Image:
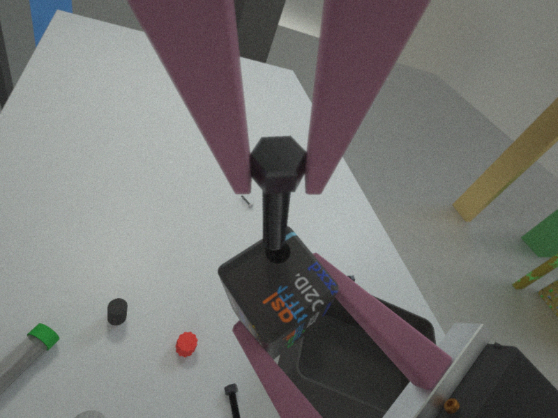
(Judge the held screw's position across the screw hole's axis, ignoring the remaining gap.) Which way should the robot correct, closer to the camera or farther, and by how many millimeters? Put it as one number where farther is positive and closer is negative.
-2.7 mm
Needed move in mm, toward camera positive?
2.7 mm
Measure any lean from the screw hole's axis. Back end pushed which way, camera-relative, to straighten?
Toward the camera.
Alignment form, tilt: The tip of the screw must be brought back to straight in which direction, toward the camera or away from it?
The tip must be brought back 2° away from the camera.
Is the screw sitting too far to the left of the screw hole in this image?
Yes
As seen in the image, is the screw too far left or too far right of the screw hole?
Too far left
